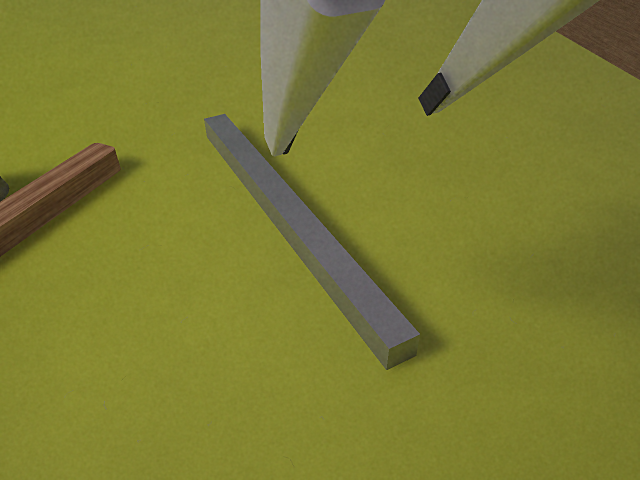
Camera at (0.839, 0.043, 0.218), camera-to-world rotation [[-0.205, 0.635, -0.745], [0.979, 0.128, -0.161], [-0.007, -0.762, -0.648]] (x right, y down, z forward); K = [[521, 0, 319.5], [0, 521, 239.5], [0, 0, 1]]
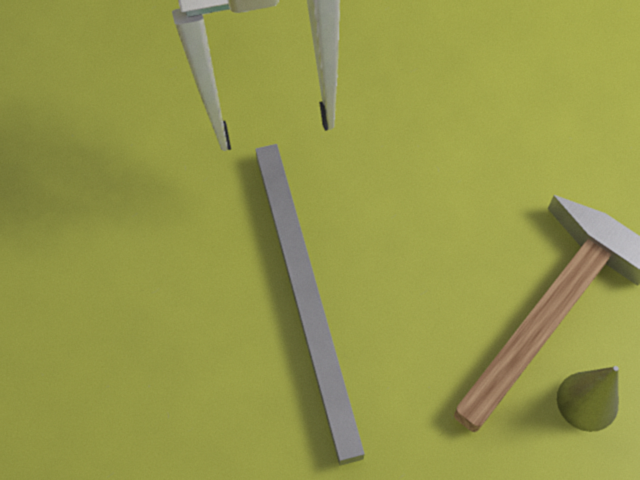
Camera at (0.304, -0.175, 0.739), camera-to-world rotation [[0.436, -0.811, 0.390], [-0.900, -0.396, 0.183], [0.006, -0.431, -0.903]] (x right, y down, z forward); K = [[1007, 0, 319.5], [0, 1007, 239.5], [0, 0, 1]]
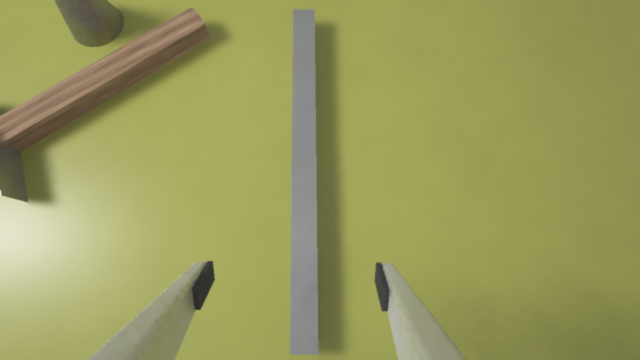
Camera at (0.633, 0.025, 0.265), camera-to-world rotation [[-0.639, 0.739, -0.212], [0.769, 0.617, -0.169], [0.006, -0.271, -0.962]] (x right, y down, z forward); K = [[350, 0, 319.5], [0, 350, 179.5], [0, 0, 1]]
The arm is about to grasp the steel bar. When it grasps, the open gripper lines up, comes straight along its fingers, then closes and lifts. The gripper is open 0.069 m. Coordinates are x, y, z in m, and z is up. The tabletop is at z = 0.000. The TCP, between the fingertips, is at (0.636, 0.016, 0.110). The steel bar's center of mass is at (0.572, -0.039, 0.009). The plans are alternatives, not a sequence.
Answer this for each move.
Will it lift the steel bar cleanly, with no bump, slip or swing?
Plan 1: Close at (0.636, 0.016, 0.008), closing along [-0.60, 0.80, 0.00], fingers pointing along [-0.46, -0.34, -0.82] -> No.
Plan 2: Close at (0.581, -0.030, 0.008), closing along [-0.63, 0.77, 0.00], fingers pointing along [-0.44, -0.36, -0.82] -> Yes.
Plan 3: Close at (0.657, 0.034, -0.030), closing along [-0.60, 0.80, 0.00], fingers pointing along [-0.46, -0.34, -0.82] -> No.
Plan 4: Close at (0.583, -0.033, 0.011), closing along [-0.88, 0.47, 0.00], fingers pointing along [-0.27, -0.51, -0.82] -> No.
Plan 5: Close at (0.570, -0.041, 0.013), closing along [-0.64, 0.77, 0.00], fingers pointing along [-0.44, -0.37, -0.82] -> Yes.
